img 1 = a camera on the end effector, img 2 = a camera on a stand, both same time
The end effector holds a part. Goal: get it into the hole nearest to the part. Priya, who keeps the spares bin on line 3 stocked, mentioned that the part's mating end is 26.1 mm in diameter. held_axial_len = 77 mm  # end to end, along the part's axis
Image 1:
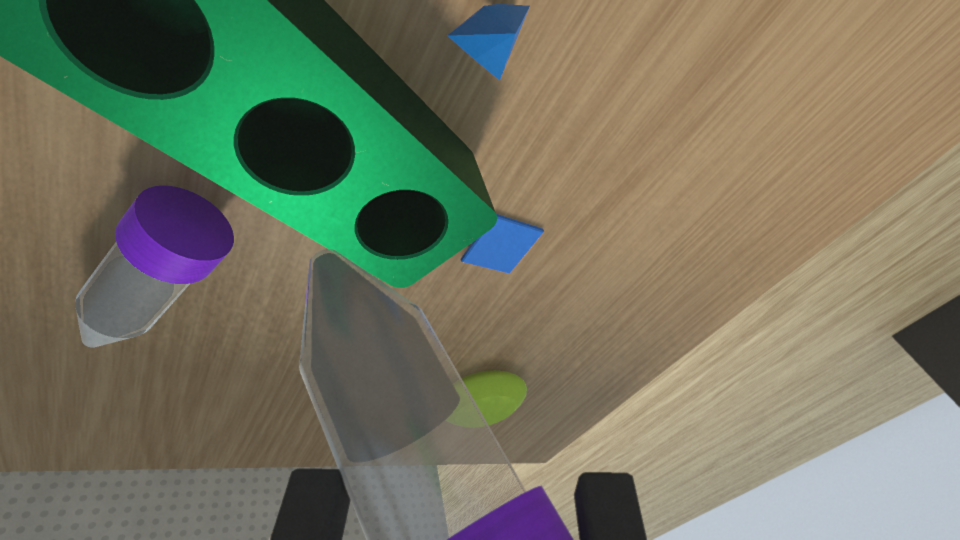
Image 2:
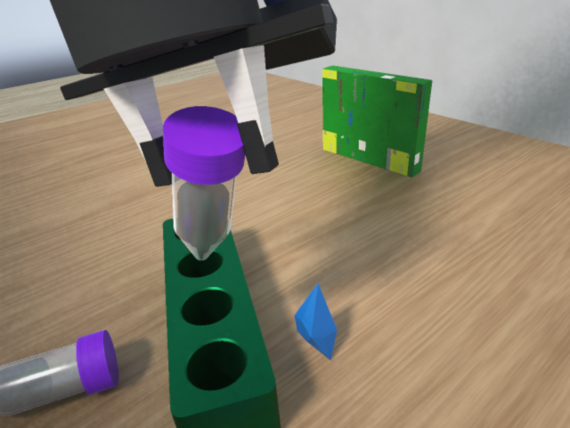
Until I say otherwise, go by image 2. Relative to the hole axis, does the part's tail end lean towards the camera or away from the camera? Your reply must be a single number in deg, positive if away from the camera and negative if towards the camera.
-17
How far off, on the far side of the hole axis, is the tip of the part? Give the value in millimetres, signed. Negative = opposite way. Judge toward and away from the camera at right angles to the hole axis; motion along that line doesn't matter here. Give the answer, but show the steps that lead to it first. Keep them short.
Image 2: tip at (201, 255), hole at (206, 305)
Image 1: tip at (324, 259), hole at (296, 150)
Let g be the gap along the axis, d the offset away from image 2's camera, and s the offset to the right in image 2
s ≈ 2.6 mm
In image 2 it looks 24.8 mm out along the axis: 0.74 g + 0.67 d = 24.8
In image 1 it looks 22.8 mm out along the axis: 0.55 g - 0.48 d - 0.68 s = 22.8
Solving: g = 39.2 mm, d = -6.3 mm
Answer: -6.3
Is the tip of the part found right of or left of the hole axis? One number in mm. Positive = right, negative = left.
+2.6
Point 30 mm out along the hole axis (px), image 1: (294, 225)
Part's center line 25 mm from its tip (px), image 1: (368, 350)
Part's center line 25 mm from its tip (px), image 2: (202, 221)
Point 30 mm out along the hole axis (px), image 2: (197, 263)
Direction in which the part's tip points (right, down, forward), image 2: [-0.17, 0.69, 0.71]
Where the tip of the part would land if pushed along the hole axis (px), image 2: (213, 311)
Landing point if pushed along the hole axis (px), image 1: (321, 157)
